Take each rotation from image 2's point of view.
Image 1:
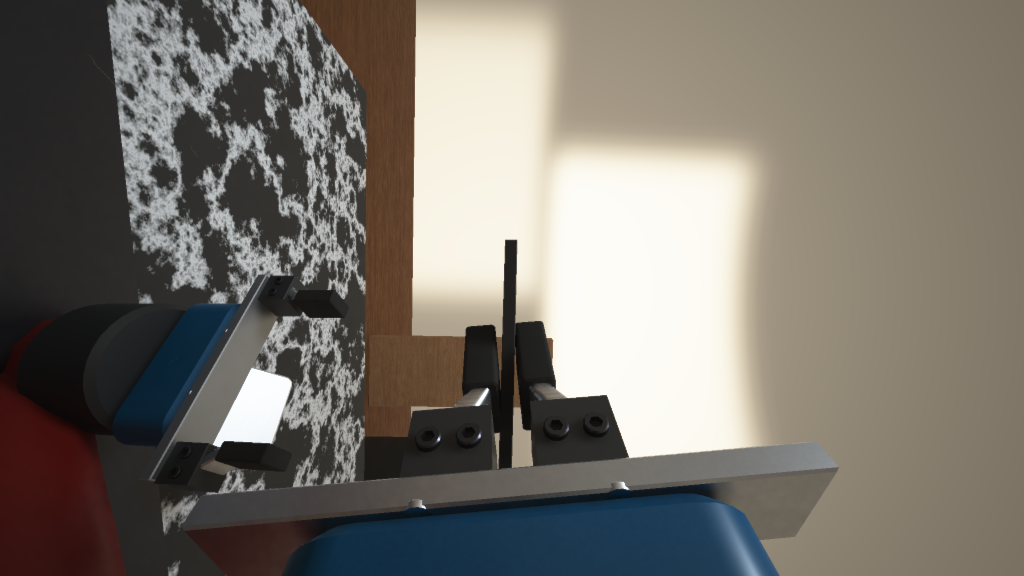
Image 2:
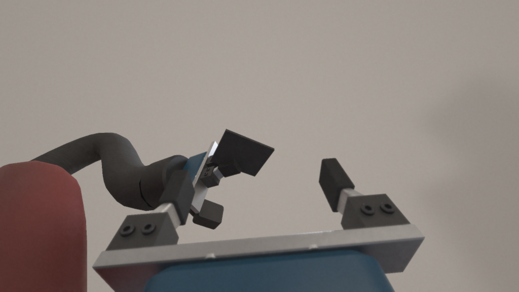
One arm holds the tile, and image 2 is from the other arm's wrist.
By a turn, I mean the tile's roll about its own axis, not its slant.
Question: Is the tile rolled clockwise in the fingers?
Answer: No
